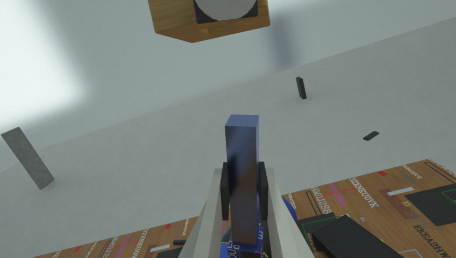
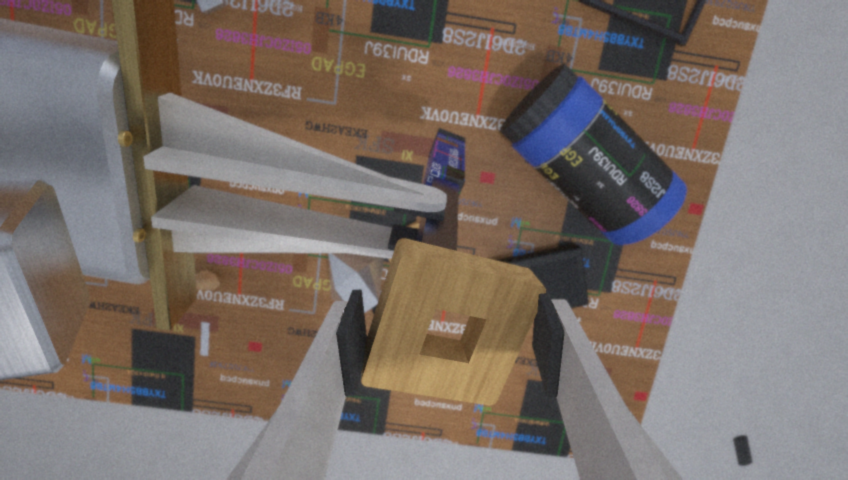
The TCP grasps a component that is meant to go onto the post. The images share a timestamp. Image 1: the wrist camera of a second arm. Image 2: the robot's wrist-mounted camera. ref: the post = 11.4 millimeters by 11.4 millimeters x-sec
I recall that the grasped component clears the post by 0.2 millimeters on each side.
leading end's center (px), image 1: (220, 29)
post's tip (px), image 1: (242, 120)
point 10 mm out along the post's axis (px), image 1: (241, 94)
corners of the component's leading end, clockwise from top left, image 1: (153, 33), (266, 5), (270, 25), (191, 43)
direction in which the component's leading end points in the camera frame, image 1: [0.17, 0.96, 0.21]
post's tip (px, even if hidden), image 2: (432, 265)
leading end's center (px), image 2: (445, 315)
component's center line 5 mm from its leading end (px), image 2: (449, 326)
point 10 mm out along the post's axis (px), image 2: (430, 283)
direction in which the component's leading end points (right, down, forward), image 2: [-0.14, -0.38, 0.92]
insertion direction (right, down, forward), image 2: [0.08, -0.46, 0.88]
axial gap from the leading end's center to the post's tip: 32 mm
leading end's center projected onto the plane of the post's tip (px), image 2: (449, 249)
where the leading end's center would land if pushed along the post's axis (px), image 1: (225, 117)
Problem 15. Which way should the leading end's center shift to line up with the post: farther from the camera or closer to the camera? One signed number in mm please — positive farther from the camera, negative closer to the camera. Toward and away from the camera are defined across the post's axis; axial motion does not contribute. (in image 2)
6
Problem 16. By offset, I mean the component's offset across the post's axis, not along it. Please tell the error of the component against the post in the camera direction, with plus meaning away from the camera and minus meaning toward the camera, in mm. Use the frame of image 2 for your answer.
-6 mm
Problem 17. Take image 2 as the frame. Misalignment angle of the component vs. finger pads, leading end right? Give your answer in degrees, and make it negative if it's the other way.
-11
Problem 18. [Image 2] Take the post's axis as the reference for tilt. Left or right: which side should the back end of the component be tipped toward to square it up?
Left
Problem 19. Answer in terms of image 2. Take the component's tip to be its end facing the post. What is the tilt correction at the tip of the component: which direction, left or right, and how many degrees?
Right, 12°
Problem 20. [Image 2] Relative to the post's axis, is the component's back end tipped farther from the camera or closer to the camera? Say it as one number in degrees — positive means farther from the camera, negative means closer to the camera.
-6
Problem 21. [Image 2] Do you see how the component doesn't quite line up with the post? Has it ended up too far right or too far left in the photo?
It's ended up too far right.
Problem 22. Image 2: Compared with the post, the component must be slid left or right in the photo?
Left
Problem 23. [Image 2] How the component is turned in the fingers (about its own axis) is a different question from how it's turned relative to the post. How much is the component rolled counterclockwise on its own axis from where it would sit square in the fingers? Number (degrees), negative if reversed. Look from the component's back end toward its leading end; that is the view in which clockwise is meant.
-20
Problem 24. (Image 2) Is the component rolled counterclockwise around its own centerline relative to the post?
yes
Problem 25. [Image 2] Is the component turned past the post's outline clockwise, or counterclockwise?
counterclockwise
